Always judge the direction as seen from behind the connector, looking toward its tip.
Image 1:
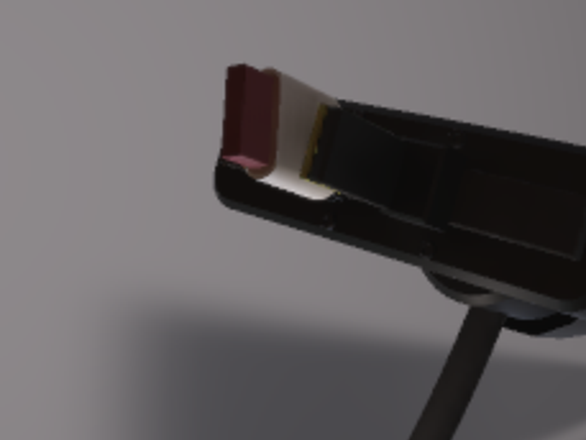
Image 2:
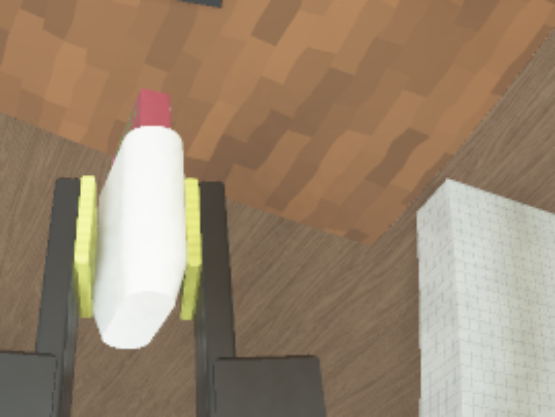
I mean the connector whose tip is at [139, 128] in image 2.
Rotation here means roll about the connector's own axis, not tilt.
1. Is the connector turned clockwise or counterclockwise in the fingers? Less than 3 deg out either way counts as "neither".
clockwise
